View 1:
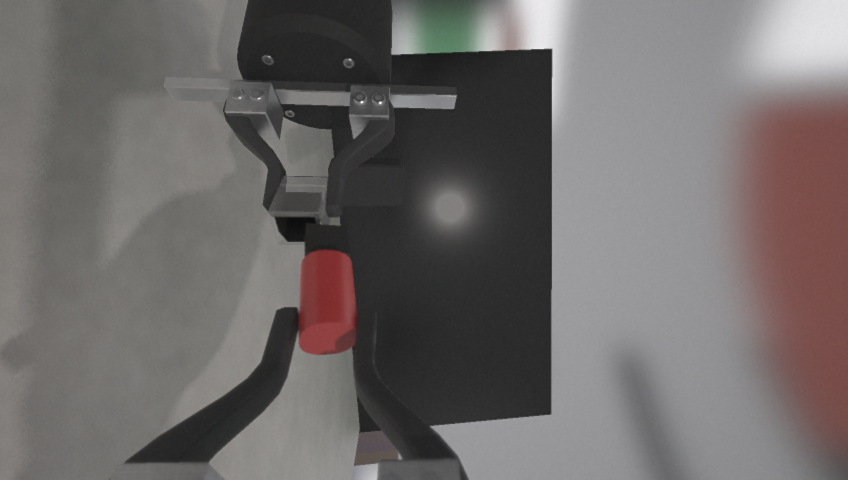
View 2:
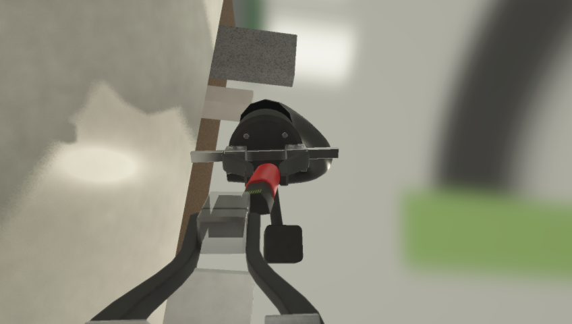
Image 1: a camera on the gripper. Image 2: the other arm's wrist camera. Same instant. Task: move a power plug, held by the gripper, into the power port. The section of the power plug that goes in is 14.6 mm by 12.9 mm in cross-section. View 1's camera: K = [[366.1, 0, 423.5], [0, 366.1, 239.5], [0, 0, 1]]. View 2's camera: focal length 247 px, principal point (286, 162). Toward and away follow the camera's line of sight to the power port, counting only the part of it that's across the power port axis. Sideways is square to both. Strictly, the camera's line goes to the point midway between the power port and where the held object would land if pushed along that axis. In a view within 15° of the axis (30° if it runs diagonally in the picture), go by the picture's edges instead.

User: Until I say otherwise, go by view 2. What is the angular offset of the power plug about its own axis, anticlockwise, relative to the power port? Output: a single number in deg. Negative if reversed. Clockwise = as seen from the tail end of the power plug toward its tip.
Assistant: -13

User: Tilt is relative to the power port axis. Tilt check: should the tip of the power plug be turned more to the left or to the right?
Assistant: right

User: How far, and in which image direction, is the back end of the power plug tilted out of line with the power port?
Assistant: 10° to the right
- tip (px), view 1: (325, 237)
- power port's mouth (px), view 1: (297, 229)
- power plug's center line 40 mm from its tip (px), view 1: (328, 327)
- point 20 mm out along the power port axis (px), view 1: (286, 268)
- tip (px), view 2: (254, 205)
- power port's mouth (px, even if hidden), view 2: (230, 207)
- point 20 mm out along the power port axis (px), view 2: (234, 190)
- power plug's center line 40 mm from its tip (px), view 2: (266, 177)
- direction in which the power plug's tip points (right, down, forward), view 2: [-0.09, 0.30, -0.95]
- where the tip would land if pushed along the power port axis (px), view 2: (253, 210)
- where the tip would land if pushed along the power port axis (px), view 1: (327, 227)
